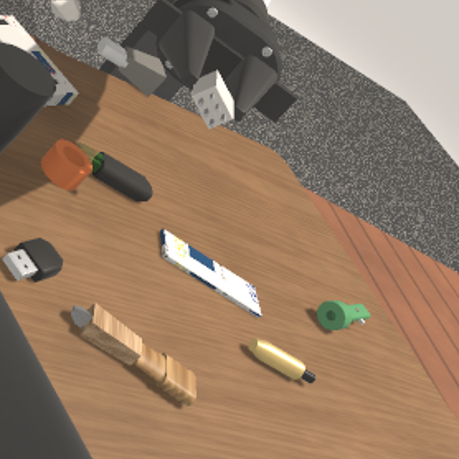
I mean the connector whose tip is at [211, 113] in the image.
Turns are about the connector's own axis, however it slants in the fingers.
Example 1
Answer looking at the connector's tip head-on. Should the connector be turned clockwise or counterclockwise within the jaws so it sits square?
counterclockwise
